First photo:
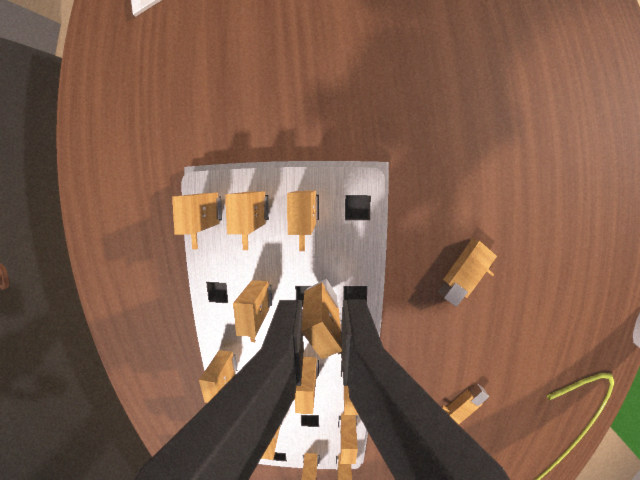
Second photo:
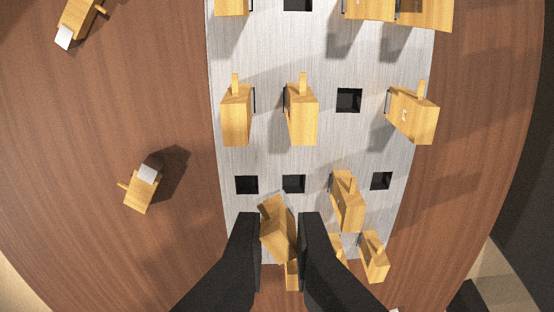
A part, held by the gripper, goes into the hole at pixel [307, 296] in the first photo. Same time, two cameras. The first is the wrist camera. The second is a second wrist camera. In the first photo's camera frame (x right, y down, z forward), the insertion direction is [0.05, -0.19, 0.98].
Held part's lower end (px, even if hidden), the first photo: [322, 291]
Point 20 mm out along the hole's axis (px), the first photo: [303, 314]
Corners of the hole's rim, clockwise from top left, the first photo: [295, 285], [319, 285], [319, 307], [295, 307]
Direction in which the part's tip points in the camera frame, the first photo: [0.01, -0.34, 0.94]
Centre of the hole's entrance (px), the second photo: [293, 184]
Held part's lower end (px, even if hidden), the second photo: [279, 201]
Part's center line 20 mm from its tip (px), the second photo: [279, 225]
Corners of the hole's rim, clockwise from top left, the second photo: [282, 174], [305, 174], [304, 193], [282, 193]
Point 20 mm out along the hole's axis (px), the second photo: [297, 210]
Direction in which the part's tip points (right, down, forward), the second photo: [0.01, -0.34, 0.94]
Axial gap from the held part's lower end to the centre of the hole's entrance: 6.7 mm
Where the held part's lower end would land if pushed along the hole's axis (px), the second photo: [278, 193]
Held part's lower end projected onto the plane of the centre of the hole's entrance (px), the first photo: [322, 286]
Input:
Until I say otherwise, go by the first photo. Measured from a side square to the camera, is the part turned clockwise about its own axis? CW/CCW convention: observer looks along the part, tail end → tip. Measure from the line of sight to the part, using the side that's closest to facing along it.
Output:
No
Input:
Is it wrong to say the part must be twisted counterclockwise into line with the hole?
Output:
Yes
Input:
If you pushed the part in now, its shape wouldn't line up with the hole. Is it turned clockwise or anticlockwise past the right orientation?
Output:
It's turned anticlockwise past it.
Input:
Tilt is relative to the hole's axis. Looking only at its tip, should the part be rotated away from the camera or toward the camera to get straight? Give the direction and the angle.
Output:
Away from the camera, 8.1°
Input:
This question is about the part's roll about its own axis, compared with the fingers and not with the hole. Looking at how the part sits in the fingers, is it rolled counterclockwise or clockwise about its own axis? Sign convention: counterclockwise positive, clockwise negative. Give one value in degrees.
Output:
+29.0
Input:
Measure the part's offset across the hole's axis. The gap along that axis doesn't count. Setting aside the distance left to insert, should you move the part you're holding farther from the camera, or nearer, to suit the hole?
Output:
Farther
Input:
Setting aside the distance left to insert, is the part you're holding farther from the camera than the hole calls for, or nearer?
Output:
Nearer
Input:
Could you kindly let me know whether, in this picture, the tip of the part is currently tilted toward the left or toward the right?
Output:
The tip is tilted toward the left.
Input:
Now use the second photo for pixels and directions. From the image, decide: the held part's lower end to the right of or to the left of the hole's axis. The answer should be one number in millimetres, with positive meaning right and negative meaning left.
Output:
-7.9
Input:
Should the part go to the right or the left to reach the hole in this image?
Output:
The right
